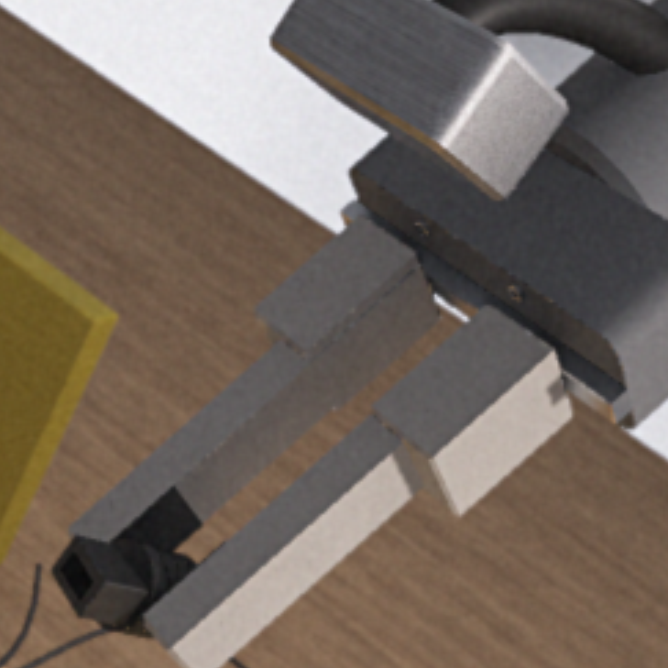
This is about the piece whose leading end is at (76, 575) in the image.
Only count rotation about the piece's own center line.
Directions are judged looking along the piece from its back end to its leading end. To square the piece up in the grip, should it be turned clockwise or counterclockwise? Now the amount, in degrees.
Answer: clockwise, 6 deg
